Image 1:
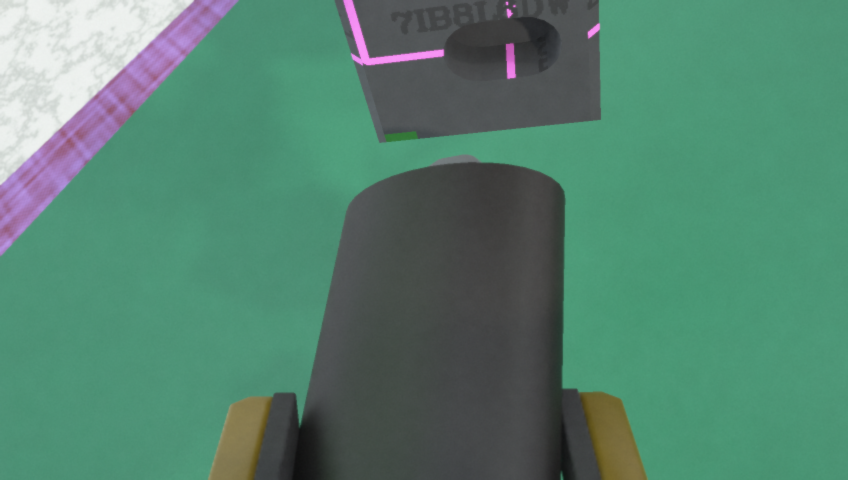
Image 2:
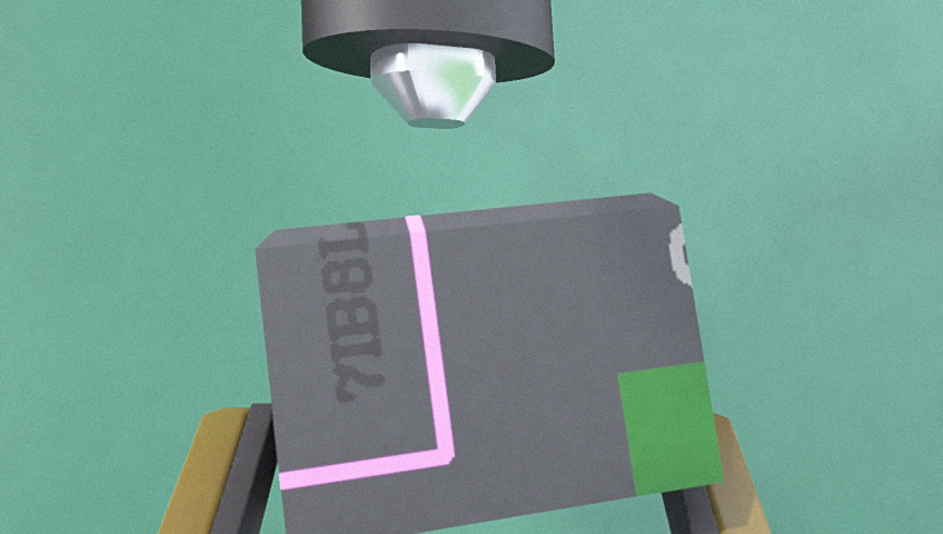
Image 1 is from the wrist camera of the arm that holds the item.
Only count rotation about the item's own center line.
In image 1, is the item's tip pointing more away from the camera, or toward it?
away
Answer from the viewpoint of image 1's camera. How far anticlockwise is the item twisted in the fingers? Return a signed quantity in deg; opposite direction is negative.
21
